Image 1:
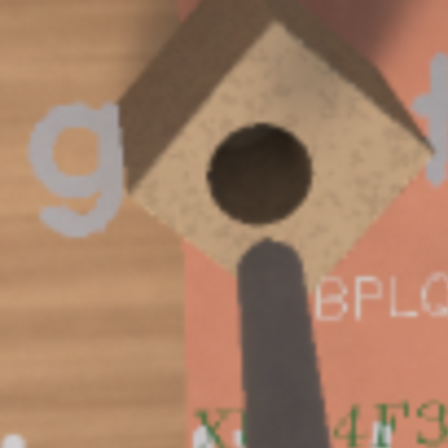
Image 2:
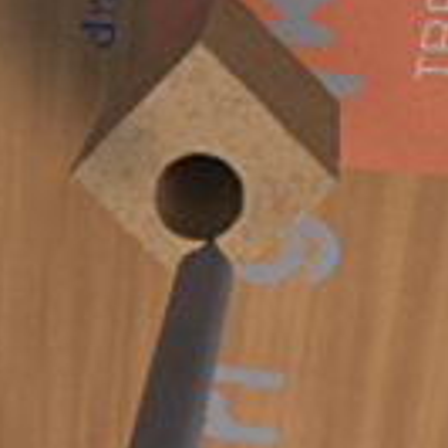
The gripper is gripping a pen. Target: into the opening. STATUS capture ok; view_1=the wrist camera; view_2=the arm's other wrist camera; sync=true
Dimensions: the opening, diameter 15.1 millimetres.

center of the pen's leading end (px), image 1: (266, 240)
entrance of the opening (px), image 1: (260, 175)
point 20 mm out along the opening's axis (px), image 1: (275, 219)
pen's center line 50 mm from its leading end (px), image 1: (282, 390)
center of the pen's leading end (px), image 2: (213, 239)
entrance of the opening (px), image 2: (198, 197)
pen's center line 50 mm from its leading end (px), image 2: (175, 400)
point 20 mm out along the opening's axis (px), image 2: (187, 238)
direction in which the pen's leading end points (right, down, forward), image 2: [0.23, -0.53, 0.82]
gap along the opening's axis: 17.2 mm
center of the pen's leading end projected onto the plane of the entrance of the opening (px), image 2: (221, 204)
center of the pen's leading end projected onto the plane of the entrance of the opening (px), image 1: (254, 200)
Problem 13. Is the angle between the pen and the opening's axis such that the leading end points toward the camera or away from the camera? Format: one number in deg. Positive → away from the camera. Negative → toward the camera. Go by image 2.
-4
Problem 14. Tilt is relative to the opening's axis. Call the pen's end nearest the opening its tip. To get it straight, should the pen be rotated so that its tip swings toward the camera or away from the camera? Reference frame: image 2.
Away from the camera
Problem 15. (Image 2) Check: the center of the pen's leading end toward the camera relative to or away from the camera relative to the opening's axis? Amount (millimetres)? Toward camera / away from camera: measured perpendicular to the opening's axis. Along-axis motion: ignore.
away, 0.3 mm
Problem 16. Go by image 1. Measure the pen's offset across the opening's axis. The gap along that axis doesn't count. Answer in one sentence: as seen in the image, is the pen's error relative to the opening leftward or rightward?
Its error is leftward.
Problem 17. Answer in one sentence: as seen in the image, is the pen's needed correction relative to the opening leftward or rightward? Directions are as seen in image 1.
Its needed correction is rightward.
